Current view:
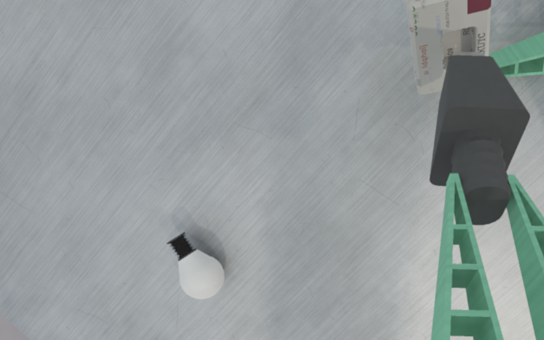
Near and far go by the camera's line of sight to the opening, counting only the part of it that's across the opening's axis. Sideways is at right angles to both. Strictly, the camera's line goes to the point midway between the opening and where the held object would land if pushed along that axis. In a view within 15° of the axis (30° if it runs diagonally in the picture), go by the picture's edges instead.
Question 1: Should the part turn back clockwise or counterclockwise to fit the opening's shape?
counterclockwise
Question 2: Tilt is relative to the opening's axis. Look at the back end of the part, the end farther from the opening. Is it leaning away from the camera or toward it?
Toward it
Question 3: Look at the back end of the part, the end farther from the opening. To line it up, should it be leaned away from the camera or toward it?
Away
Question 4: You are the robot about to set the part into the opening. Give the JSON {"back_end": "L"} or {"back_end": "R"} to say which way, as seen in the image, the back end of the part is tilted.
{"back_end": "L"}
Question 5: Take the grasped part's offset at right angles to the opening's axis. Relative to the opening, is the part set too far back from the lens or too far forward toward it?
Too far forward toward the lens, 2 mm.
